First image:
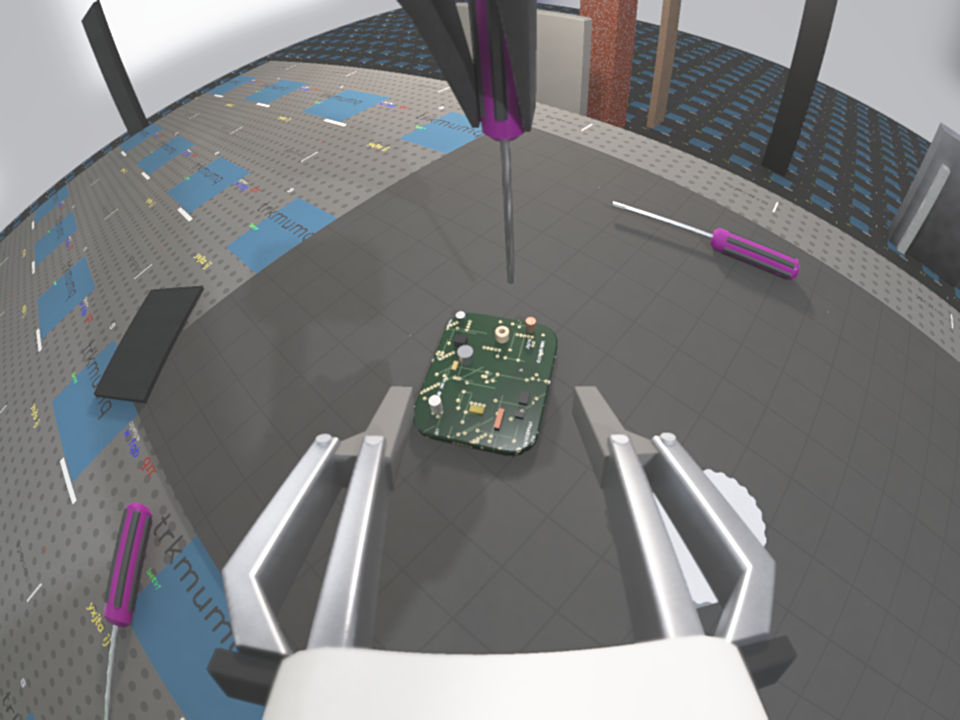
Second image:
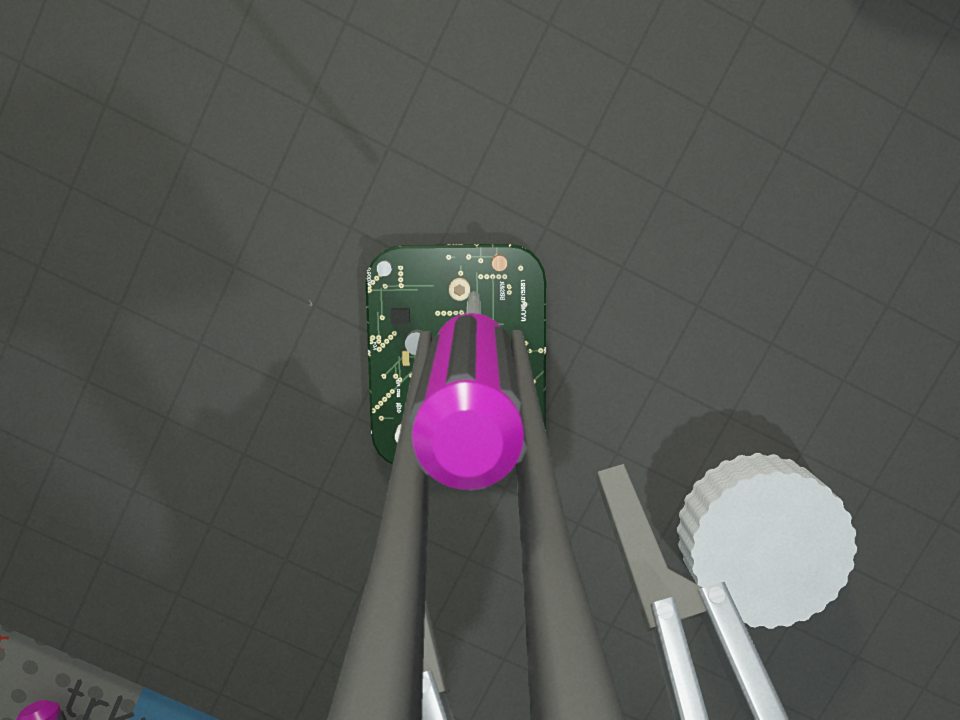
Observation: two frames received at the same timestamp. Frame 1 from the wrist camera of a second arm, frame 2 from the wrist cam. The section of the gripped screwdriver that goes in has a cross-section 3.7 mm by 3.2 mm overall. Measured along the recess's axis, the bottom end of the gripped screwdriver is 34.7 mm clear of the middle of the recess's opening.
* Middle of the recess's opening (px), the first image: (502, 331)
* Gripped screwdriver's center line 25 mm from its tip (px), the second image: (473, 310)
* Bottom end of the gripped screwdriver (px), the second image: (474, 297)
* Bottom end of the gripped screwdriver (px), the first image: (511, 281)
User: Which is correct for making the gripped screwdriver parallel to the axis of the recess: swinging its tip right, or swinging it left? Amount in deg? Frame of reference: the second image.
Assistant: 1° left
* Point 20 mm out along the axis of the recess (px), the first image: (501, 304)
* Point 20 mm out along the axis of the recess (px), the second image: (458, 297)
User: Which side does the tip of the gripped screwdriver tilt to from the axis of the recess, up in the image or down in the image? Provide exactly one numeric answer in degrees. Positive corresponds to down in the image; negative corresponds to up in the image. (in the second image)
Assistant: -2
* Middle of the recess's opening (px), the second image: (459, 290)
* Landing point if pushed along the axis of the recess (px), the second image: (473, 284)
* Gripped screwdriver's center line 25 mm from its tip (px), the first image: (509, 240)
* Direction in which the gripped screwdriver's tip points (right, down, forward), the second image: [-0.01, -0.21, 0.98]
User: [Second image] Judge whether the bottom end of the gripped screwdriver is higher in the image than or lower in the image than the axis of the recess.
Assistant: Higher
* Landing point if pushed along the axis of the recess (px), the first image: (511, 330)
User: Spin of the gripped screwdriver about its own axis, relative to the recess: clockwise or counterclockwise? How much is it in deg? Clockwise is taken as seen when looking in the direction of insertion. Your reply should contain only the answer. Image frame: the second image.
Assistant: 0°
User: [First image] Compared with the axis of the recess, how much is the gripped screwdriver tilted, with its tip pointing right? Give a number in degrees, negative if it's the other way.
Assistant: 1
